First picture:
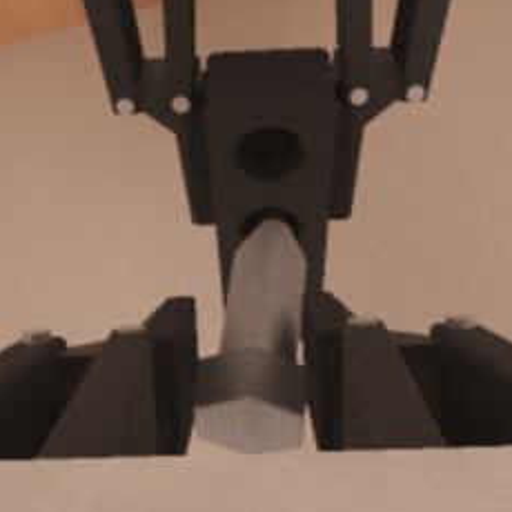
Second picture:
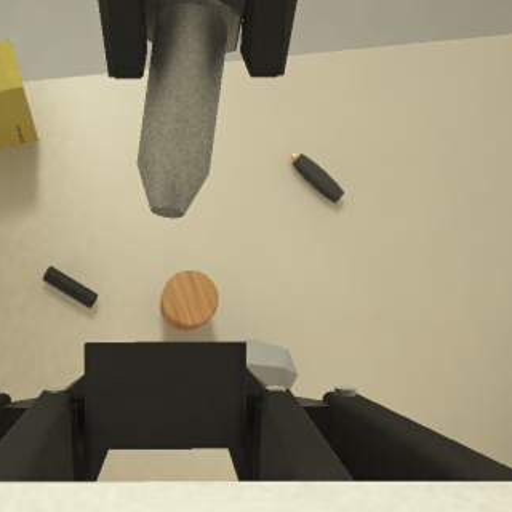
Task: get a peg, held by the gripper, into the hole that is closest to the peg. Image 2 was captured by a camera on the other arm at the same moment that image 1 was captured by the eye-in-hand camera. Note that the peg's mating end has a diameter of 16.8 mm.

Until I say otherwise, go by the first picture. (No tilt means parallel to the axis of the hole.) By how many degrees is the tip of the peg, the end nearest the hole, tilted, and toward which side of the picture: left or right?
8° to the right
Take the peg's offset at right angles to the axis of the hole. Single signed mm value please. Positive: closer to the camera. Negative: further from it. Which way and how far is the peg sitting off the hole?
3.4
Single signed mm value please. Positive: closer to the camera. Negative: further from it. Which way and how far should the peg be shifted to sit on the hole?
-3.4
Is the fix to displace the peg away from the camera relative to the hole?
Yes
